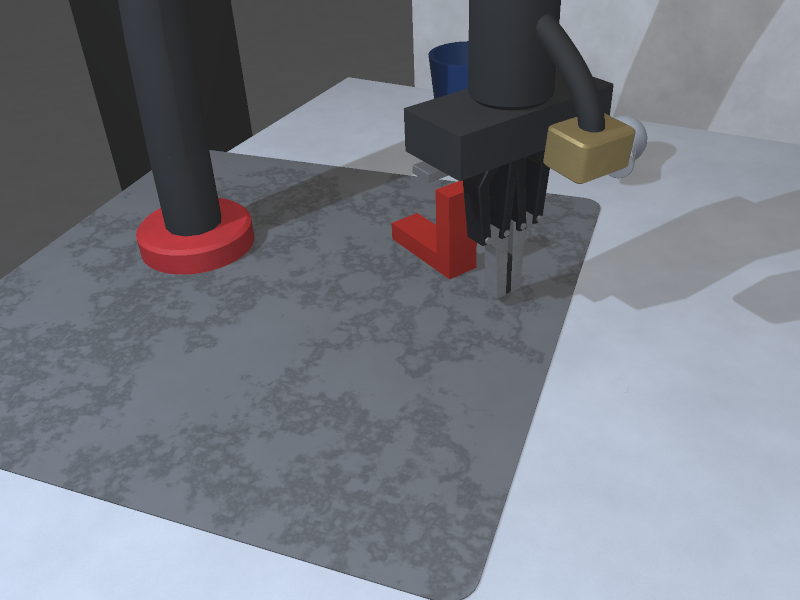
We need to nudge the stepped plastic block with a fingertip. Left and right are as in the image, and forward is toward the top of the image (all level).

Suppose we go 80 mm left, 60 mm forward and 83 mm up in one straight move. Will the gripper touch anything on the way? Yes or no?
Yes
